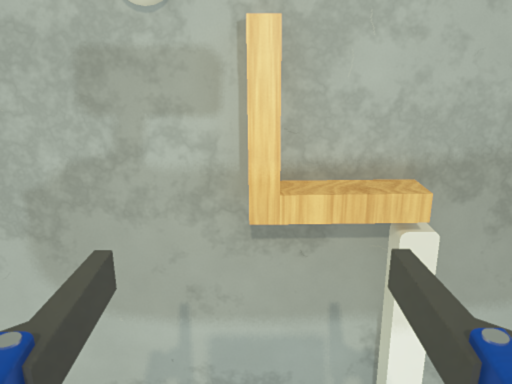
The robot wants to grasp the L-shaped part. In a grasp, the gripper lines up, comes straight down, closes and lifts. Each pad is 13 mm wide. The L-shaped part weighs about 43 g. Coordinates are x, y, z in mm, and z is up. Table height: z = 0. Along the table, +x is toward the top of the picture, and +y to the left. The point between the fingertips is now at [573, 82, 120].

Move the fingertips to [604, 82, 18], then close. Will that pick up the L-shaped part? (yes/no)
yes

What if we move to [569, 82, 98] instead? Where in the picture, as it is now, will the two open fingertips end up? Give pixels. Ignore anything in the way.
[134, 252] and [367, 251]

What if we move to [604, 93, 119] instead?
[61, 166] and [357, 165]

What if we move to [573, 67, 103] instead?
[175, 245] and [418, 244]

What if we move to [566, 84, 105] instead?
[124, 269] and [367, 267]

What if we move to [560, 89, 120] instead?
[94, 311] and [360, 309]

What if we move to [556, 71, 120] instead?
[155, 322] and [418, 320]
